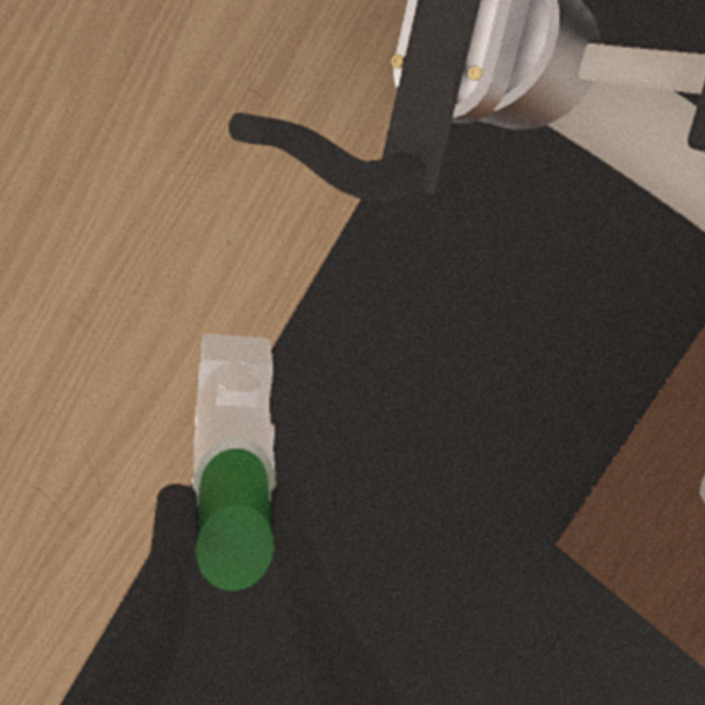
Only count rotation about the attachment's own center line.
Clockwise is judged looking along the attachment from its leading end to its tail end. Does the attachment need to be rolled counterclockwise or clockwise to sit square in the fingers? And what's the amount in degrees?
Clockwise, 6°
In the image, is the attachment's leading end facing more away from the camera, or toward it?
Away
